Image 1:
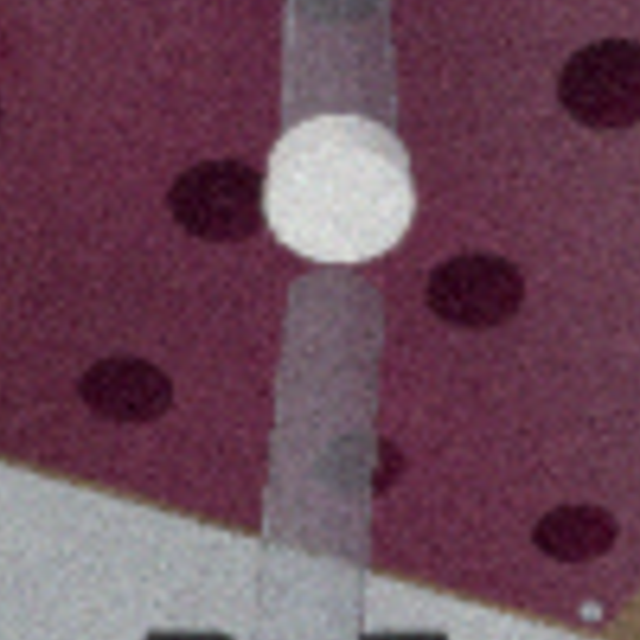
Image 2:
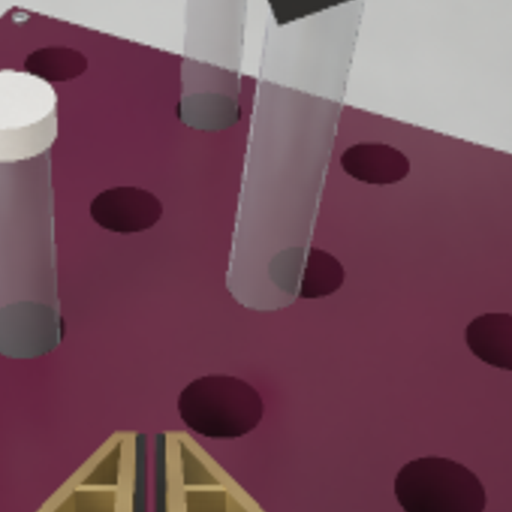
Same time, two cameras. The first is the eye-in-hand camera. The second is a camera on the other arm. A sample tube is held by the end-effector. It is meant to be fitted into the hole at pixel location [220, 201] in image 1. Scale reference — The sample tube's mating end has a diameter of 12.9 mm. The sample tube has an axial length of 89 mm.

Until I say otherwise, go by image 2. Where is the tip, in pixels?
x=262, y=287

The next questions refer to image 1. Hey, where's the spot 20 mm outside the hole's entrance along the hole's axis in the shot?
x=213, y=292

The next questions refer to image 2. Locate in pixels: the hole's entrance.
x=220, y=406

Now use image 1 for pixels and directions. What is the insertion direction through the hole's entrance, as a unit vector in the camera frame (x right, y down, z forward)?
[0.02, -0.75, 0.66]

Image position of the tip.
x=335, y=298

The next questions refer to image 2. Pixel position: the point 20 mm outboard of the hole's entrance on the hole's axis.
x=229, y=324

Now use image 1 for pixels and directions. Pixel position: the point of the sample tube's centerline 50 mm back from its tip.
x=311, y=584

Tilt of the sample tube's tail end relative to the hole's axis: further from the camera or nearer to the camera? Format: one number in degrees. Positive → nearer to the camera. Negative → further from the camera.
-2

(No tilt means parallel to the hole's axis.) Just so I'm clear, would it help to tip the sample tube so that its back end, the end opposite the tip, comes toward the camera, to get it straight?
Yes

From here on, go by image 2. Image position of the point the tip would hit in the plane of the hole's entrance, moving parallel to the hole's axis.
x=255, y=343

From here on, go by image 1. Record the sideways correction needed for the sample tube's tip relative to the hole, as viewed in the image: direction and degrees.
Left, 3°

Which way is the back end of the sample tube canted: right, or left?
It's canted left.

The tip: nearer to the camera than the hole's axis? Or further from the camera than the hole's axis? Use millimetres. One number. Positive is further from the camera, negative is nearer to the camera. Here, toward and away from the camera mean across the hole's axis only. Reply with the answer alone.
5.4

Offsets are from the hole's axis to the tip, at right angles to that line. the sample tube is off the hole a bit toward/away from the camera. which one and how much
away, 5.4 mm

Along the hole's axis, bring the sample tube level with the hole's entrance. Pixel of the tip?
x=335, y=236

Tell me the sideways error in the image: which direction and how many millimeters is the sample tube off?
Right, 16.4 mm

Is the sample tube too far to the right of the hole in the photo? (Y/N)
Y

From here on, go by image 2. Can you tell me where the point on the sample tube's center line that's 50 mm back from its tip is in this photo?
x=309, y=40

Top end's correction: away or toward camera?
away

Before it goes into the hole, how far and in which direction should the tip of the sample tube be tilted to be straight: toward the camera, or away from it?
3° toward the camera
